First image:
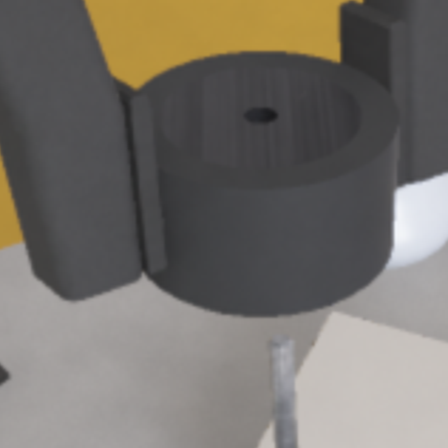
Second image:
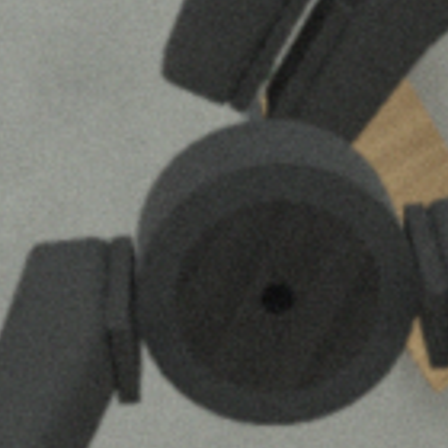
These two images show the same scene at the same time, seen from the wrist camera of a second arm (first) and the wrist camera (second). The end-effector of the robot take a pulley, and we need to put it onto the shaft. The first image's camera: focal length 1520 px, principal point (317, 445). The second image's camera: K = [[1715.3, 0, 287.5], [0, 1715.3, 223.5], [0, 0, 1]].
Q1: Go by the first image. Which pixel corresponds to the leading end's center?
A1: (263, 243)

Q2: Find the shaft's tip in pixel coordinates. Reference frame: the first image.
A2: (280, 338)

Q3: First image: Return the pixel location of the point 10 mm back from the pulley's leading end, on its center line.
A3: (262, 170)

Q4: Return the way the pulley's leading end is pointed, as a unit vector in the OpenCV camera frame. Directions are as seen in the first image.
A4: [-0.01, 0.75, 0.66]

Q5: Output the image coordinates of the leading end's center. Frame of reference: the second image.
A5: (267, 242)

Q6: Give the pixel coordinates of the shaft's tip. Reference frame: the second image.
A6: (258, 181)

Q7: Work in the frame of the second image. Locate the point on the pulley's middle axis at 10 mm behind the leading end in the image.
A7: (273, 274)

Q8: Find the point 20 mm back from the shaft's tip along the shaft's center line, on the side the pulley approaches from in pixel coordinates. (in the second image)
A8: (267, 258)

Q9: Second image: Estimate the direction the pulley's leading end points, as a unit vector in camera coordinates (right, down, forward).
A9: [-0.08, -0.34, 0.94]

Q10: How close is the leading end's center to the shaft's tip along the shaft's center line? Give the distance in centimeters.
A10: 1.20 cm

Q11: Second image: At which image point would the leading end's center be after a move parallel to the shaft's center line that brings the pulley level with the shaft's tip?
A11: (262, 197)

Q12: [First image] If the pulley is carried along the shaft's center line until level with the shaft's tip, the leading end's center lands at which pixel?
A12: (268, 331)

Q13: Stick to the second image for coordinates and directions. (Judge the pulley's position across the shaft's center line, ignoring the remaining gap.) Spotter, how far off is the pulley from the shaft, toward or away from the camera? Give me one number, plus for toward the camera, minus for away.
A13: -2.2 mm

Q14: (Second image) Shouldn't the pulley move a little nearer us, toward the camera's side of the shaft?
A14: Yes

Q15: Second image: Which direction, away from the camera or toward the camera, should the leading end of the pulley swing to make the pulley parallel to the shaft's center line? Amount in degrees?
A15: toward, 7 degrees

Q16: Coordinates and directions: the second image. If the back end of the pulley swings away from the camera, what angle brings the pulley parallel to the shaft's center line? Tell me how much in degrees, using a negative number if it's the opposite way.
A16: 7

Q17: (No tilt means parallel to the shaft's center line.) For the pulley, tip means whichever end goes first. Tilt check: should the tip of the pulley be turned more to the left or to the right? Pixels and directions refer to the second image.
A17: right

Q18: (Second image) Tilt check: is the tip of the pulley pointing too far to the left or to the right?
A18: left

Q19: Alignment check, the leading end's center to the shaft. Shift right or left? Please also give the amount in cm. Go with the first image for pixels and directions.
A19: right, 0.13 cm
